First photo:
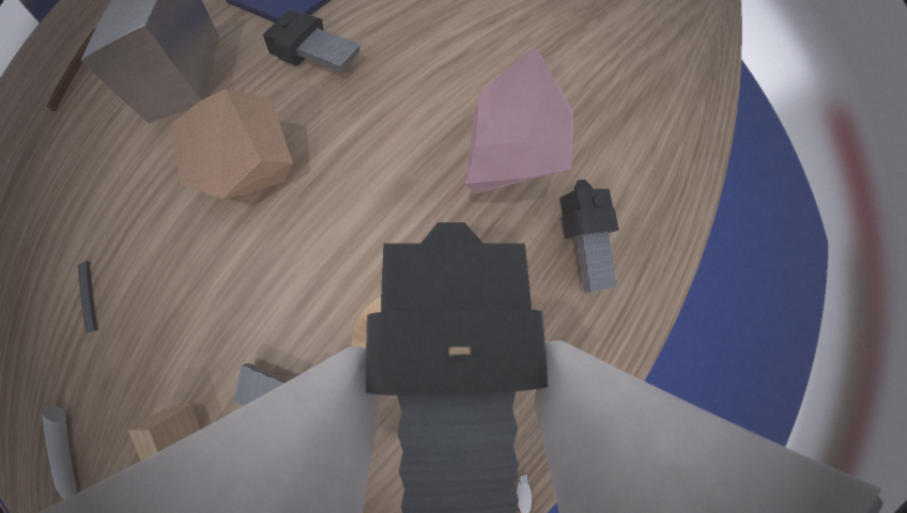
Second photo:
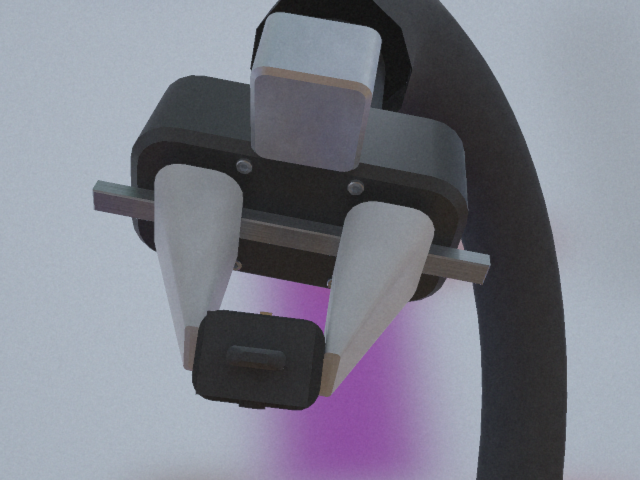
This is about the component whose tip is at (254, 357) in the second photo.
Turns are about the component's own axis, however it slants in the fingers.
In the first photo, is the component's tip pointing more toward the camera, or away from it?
Away

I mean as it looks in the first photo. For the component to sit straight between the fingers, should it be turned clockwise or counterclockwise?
Counterclockwise

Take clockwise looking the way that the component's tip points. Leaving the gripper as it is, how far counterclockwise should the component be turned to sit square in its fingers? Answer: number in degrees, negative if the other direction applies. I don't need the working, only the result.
4

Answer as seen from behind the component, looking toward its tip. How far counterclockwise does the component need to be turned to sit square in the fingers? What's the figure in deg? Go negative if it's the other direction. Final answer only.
4
